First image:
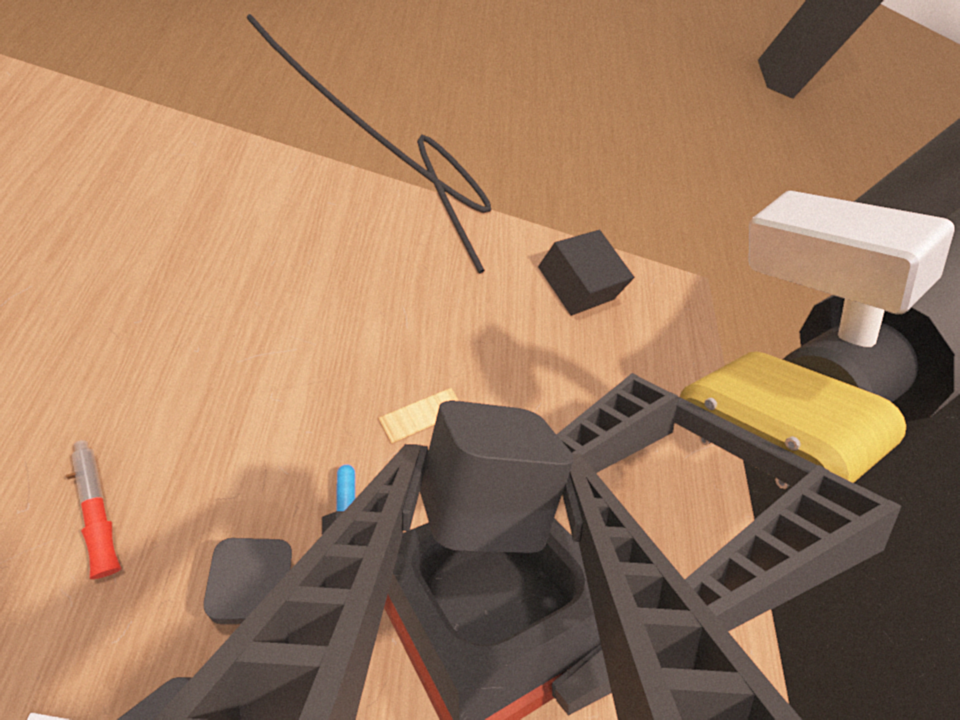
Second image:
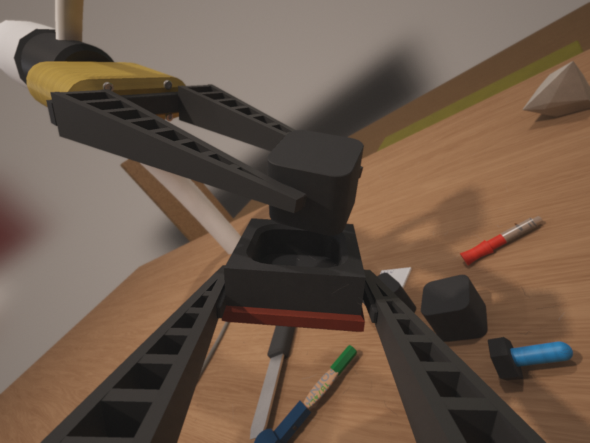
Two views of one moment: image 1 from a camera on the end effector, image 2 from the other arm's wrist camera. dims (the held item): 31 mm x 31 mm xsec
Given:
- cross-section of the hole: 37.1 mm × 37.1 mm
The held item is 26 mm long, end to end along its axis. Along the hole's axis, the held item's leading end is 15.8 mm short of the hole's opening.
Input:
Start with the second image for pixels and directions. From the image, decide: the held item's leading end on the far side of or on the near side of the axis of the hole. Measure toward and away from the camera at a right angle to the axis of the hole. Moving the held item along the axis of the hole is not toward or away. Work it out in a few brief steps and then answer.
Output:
The second image: leading end at [313, 207], hole at [298, 242]
The first image: leading end at [480, 514], hole at [496, 567]
Let g be the gap along the axis, d the offset away from the second image's camera, and s the offset to the right in the second image
s ≈ 5.6 mm
In the second image it looks 15.0 mm out along the axis: 0.91 g + 0.42 d - 0.01 s = 15.0
In the first image it looks -4.5 mm across the axis (right is positive): -0.84 d - 0.55 s = -4.5
Solving: g = 15.8 mm, d = 1.7 mm
Final answer: far side

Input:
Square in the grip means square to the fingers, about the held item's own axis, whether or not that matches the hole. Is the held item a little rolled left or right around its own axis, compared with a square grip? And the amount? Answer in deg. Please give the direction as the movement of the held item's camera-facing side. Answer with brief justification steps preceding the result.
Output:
Across its leading end, its midline runs from [279, 199] to [349, 215]
Square in the fingers, that would run from [284, 194] to [345, 221]
So it's rolled about 17° right
Final answer: 17 deg right

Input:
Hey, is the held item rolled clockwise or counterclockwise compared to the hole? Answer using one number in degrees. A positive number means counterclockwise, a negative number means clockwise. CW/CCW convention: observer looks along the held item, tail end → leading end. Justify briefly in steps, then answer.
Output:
Across its leading end, its midline runs from [279, 199] to [349, 215]
Matched to the hole, that would run from [276, 204] to [350, 209]
So it's rolled about 15° clockwise
Final answer: -15

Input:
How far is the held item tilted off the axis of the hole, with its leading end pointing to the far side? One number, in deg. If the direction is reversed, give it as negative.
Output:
17
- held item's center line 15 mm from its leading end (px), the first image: [493, 466]
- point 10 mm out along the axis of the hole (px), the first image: [496, 540]
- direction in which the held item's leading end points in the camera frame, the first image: [-0.24, 0.92, 0.30]
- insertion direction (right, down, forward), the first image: [0.01, 0.89, 0.46]
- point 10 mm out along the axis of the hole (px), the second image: [299, 221]
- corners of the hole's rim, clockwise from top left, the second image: [262, 224], [339, 228], [344, 266], [246, 260]
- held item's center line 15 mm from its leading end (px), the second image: [315, 176]
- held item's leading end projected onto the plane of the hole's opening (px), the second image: [311, 241]
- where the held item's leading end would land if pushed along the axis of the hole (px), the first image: [480, 556]

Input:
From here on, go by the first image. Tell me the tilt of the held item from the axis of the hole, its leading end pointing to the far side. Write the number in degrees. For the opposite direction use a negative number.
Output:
-10

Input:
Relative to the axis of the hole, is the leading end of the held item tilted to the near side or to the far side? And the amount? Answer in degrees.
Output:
10 deg to the near side
